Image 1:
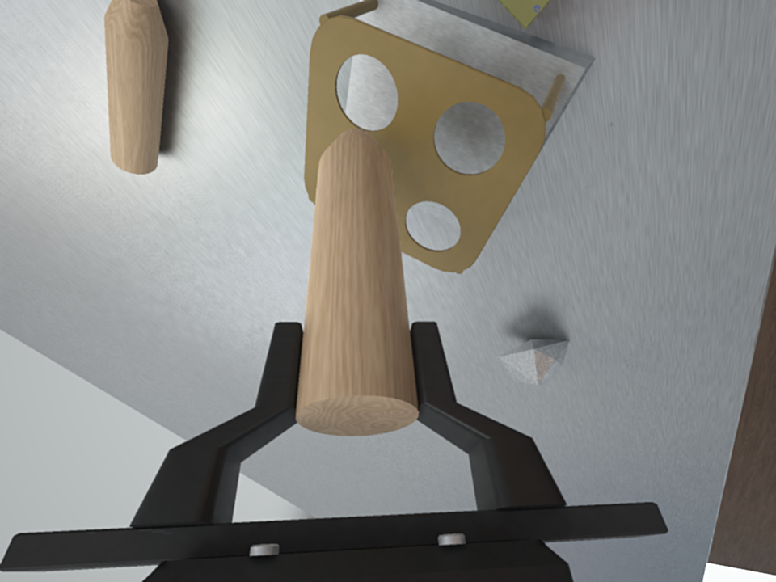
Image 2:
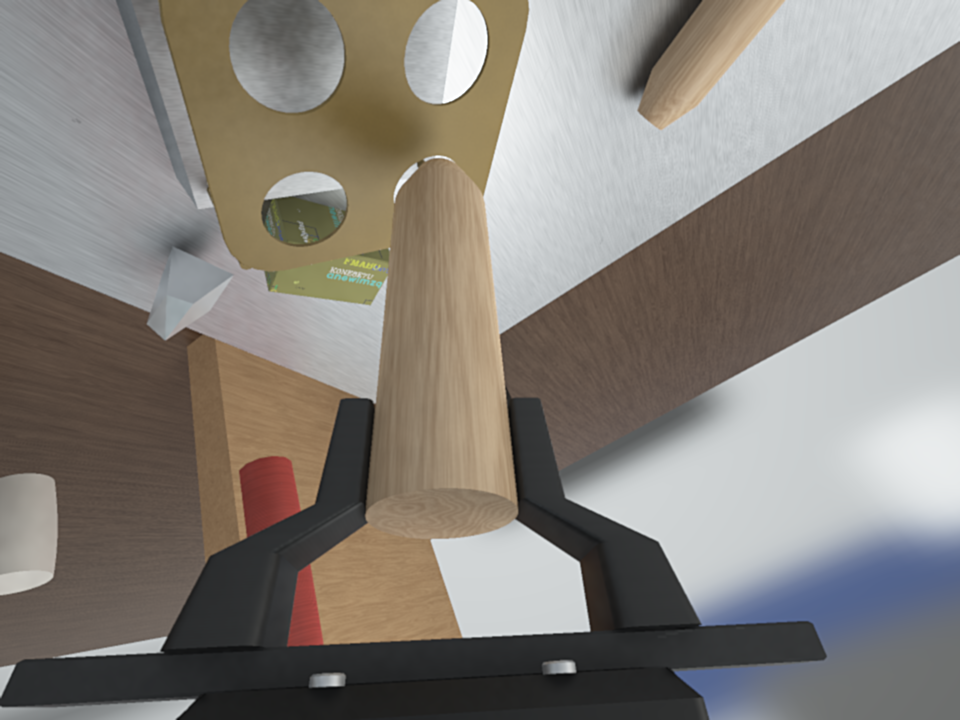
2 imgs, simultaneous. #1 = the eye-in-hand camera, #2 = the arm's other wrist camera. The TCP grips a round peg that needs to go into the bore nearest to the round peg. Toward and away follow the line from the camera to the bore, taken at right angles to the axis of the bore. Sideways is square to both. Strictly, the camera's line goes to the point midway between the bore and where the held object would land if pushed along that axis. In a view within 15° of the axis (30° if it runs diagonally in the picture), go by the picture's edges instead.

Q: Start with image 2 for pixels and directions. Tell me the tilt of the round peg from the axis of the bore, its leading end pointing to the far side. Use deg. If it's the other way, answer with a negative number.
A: 20.3
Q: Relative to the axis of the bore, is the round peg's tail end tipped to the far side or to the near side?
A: near side
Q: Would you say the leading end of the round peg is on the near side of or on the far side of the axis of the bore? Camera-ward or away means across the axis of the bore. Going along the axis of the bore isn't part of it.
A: near side
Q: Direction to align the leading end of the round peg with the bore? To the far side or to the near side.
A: far side
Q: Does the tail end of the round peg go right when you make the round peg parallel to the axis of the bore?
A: yes
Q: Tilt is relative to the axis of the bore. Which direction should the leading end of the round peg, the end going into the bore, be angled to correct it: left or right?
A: left
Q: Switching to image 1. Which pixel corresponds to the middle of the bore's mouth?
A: (365, 95)
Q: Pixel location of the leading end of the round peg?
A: (355, 147)
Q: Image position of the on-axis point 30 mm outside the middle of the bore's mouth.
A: (331, 119)
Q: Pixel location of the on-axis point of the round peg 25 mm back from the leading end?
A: (355, 181)
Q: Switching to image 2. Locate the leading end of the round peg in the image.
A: (439, 180)
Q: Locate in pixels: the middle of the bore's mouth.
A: (428, 192)
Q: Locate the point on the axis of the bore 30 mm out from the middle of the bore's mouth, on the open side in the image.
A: (465, 238)
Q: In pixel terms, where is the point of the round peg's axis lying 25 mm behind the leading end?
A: (440, 223)
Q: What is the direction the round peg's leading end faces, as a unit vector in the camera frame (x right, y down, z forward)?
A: [-0.05, -0.81, 0.59]
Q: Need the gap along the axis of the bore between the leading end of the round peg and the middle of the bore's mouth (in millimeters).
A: 15.1 mm
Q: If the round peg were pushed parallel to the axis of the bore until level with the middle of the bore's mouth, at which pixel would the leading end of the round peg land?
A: (420, 157)
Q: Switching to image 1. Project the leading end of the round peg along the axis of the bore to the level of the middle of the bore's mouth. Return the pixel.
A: (370, 134)
